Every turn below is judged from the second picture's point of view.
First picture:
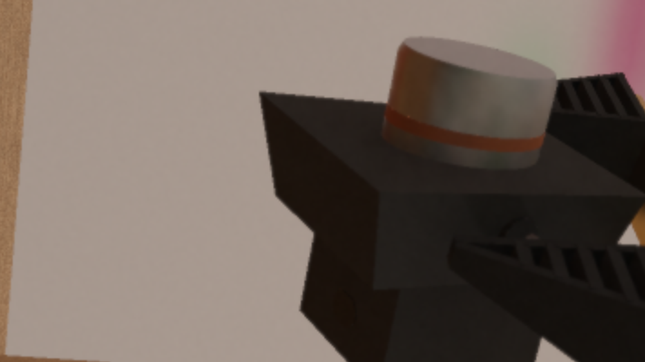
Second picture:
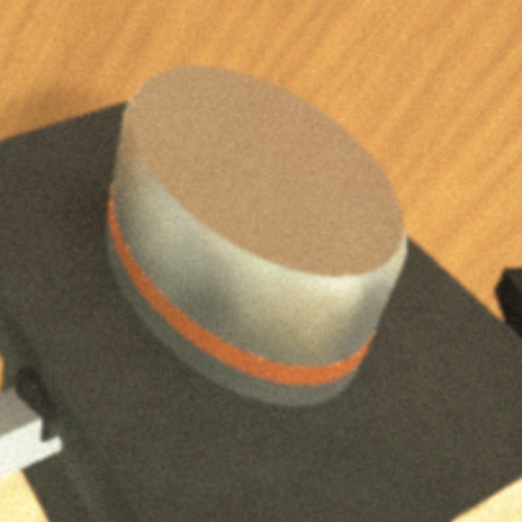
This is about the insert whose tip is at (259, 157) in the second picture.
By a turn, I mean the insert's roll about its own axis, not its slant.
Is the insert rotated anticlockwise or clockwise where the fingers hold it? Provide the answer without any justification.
Anticlockwise
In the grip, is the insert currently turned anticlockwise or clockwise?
Anticlockwise
